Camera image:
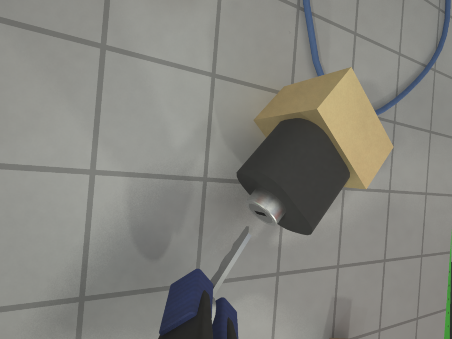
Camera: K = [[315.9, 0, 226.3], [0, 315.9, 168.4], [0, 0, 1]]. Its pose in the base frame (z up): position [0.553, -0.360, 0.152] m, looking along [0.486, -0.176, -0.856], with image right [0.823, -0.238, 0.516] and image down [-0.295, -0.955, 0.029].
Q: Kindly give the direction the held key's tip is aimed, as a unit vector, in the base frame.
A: [0.84, 0.55, -0.02]
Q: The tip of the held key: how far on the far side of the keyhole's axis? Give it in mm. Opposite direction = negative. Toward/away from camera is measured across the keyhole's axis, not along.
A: 0.0
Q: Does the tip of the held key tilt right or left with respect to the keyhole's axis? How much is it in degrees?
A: 5° left
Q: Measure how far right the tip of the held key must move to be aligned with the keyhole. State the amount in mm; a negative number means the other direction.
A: 0.0
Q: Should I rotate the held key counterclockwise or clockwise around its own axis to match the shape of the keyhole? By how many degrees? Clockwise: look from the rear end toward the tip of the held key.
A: Can't tell exactly from this view: somewhere between 10° clockwise and 19° counterclockwise. A closer look or another angle would help.
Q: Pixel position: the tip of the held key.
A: (249, 227)
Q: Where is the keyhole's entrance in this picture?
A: (260, 213)
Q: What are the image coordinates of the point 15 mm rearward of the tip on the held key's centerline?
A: (230, 257)
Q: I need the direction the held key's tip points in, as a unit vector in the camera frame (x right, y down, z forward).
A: [0.55, -0.77, 0.33]
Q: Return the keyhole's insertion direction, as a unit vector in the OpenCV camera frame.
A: [0.62, -0.70, 0.35]
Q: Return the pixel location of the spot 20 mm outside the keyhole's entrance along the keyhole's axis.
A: (233, 248)
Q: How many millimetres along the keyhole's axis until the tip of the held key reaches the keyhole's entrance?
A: 8.3 mm
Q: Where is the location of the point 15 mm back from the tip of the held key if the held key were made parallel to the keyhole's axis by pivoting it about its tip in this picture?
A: (228, 254)
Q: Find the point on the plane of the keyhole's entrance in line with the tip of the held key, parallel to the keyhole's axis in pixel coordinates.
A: (260, 213)
